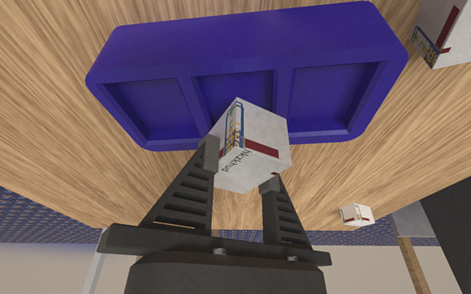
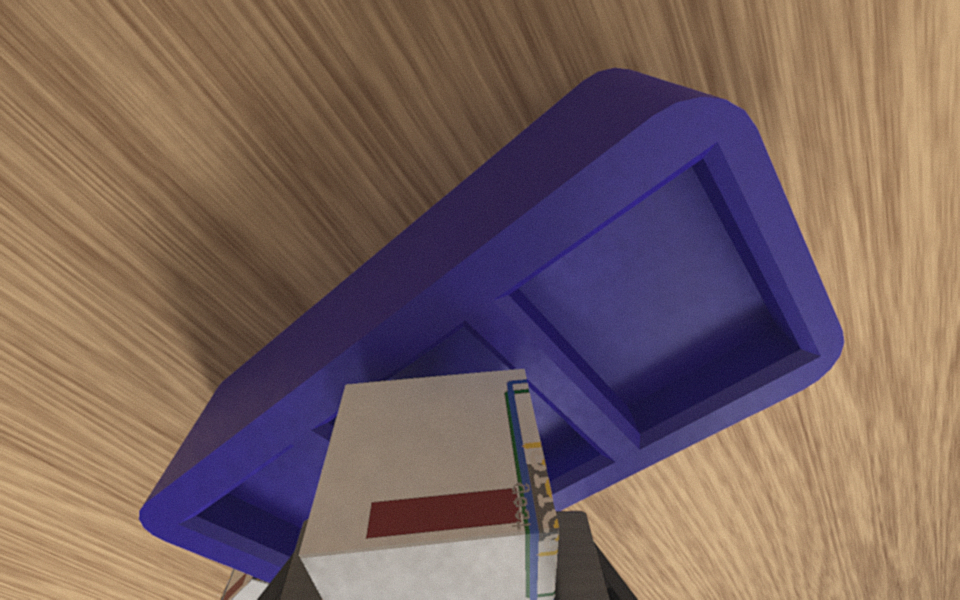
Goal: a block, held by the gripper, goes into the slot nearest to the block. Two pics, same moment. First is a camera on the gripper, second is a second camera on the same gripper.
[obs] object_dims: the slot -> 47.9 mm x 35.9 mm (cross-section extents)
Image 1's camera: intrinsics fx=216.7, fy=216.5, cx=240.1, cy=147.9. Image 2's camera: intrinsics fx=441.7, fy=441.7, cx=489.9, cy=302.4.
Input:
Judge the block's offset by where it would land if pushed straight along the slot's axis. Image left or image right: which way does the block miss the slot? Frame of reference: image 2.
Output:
Image left
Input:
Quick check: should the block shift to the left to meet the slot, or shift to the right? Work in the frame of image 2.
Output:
It should shift to the right.
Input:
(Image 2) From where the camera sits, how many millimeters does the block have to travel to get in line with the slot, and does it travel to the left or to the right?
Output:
5 mm, to the right
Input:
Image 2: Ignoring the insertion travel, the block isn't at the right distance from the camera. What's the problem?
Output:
It's too close to the camera.
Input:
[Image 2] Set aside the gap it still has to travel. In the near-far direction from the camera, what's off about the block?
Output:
It's too near the camera.
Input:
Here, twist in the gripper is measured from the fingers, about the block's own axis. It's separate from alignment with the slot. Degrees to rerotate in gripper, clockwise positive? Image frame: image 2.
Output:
+6°
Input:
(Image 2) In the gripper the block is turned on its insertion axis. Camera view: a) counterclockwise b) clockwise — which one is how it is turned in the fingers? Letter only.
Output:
a
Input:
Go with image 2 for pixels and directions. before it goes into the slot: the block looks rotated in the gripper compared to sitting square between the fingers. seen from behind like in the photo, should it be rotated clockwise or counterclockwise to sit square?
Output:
clockwise
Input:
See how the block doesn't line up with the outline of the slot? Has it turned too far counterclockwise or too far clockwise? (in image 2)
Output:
clockwise
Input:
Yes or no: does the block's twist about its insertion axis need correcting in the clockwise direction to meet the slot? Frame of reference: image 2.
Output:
No
